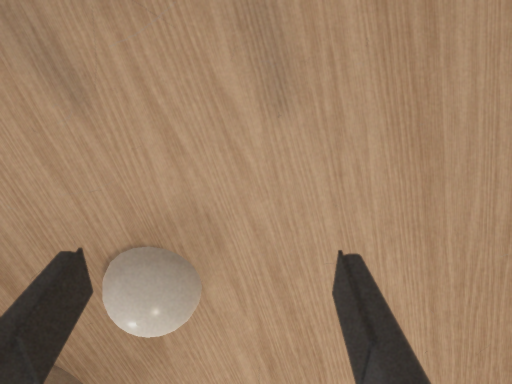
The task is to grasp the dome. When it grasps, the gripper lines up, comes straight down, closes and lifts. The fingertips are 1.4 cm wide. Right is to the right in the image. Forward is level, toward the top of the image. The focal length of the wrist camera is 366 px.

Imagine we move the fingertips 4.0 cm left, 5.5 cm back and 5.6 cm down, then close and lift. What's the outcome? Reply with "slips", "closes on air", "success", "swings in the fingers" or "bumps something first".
success
